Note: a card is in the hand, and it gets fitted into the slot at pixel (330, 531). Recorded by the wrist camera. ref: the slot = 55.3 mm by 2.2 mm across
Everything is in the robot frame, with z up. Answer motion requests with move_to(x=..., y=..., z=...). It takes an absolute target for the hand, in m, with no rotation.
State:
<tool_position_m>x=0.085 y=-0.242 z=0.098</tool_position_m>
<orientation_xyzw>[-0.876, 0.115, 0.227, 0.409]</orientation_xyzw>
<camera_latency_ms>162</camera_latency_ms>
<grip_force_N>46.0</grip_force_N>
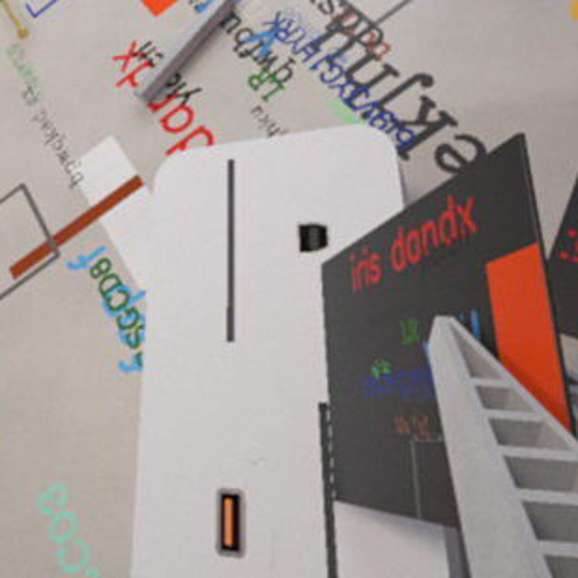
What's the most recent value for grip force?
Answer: 46.0 N

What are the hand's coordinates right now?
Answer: x=0.085 y=-0.242 z=0.098
